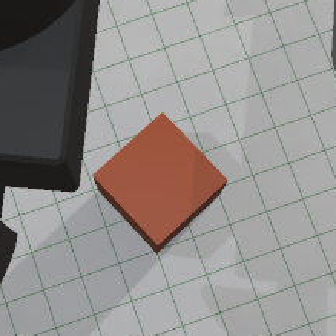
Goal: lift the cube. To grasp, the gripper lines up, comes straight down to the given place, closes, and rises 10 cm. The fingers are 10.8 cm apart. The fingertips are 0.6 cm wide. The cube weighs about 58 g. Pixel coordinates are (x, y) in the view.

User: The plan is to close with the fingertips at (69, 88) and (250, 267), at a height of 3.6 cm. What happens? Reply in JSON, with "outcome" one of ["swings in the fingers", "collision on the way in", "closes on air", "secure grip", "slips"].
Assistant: {"outcome": "secure grip"}
